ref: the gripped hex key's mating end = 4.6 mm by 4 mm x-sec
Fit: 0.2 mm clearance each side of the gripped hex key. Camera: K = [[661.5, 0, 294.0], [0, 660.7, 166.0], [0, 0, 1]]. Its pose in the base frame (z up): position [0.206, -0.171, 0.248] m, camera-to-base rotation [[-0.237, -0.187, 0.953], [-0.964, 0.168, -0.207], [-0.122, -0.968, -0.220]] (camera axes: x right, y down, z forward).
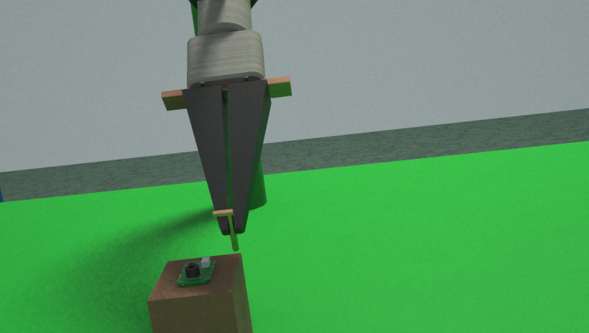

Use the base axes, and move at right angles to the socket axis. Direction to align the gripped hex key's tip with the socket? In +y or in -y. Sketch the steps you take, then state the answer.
Move right ≈ -32.4 mm, along [-0.07, -1.00, 0.00]
Move away from the camera ≈ 12.1 mm, along [1.00, -0.07, 0.00]
y: -32.4 × -1.0 + 12.1 × -0.07 = 31.6 mm
=> +y

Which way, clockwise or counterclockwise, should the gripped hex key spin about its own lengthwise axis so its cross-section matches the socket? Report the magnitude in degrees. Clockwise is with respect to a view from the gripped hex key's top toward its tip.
Can't tell exactly from this view: probably between 42° clockwise and 28° counterclockwise. A closer look or another angle would help.

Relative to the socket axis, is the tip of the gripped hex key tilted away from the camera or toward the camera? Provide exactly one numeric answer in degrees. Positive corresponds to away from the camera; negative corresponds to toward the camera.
+15

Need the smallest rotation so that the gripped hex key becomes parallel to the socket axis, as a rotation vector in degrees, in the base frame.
[3, 15, 0]

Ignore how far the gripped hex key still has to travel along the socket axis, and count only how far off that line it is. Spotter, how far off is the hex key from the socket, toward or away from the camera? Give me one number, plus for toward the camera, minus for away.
+12.1 mm

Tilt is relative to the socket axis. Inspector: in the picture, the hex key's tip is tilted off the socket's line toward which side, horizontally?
Right

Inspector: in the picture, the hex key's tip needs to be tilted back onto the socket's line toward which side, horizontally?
Left

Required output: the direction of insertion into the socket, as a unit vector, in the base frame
[0.00, 0.00, -1.00]

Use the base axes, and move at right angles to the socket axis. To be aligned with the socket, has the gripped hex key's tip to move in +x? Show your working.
Move right ≈ -32.4 mm, along [-0.07, -1.00, 0.00]
Move away from the camera ≈ 12.1 mm, along [1.00, -0.07, 0.00]
x: -32.4 × -0.07 + 12.1 × 1.0 = 14.4 mm
=> yes
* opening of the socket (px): (191, 266)
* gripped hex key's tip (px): (236, 250)
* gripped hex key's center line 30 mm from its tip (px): (229, 213)
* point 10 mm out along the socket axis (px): (189, 253)
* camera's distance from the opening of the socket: 48.2 cm
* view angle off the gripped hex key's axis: 56°
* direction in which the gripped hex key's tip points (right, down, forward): [0.10, 0.88, 0.47]
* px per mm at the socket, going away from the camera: 0.5
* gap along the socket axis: 10.8 mm
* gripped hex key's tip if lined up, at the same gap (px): (189, 252)
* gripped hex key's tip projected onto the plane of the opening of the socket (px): (238, 264)
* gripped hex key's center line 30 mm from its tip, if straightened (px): (229, 209)
